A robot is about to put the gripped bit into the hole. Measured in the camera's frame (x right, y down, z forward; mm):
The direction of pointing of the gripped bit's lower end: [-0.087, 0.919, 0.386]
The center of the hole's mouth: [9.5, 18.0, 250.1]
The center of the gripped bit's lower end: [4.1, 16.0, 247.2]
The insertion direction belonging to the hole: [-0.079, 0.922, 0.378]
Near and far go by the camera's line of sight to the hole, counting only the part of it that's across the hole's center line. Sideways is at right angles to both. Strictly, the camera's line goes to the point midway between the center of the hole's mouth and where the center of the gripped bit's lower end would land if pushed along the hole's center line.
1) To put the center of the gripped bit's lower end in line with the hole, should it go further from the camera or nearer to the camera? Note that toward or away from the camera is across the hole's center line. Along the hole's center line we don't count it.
Further
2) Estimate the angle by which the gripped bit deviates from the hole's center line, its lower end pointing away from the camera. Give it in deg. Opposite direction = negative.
0
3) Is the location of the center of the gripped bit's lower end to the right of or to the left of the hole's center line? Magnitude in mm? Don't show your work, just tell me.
6 mm left
